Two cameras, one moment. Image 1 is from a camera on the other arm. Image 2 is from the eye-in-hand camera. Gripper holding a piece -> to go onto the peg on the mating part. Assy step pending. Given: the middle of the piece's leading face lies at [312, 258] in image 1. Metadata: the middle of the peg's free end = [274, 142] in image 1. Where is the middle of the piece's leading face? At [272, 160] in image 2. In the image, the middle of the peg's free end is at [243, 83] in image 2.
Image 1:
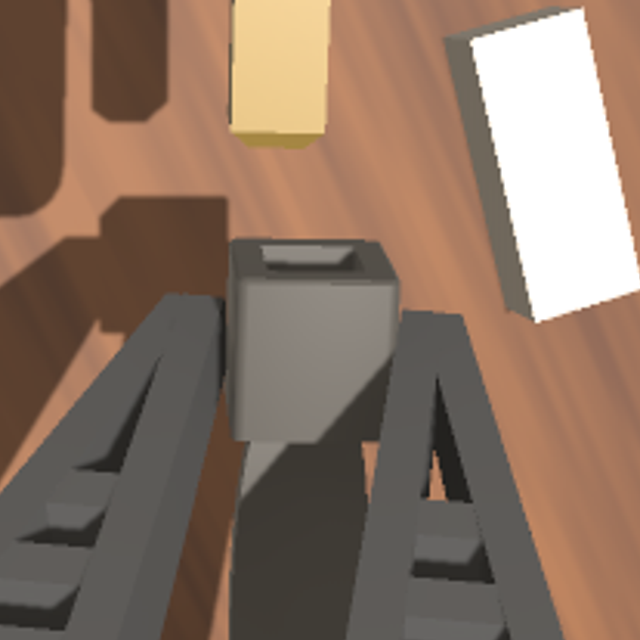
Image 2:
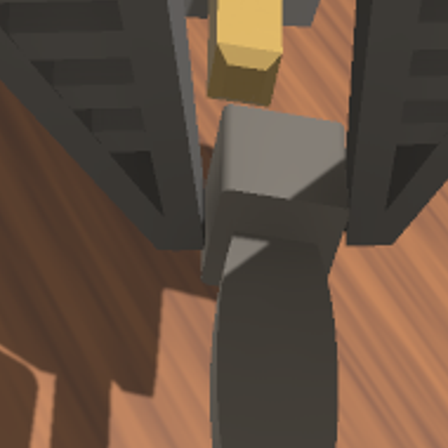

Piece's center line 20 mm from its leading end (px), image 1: [301, 510]
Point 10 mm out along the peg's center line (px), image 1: [270, 278]
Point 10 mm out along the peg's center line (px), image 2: [243, 148]
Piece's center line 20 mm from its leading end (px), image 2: [273, 308]
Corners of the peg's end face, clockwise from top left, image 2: [227, 64], [266, 70], [259, 102], [221, 97]
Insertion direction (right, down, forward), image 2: [0.00, -0.81, 0.58]
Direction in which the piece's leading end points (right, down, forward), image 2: [0.00, -0.82, 0.57]
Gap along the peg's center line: 8.9 mm
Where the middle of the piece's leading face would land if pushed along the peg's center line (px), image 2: [271, 102]
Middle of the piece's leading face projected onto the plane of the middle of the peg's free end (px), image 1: [316, 139]
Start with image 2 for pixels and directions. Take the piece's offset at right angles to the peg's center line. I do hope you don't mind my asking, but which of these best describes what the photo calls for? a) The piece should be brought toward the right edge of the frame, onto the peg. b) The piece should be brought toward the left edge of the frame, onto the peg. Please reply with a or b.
b
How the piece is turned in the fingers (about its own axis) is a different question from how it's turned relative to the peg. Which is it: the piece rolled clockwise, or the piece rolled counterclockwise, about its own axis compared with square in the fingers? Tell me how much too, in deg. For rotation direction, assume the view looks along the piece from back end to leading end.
13° clockwise
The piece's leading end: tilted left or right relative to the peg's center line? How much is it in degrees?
0°
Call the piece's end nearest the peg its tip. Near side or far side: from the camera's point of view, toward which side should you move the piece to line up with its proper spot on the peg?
Near side
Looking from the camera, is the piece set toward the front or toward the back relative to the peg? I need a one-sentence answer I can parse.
It is set toward the back.
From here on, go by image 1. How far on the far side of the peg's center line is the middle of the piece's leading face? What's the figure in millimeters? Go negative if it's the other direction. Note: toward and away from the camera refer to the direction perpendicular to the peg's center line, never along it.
1.9
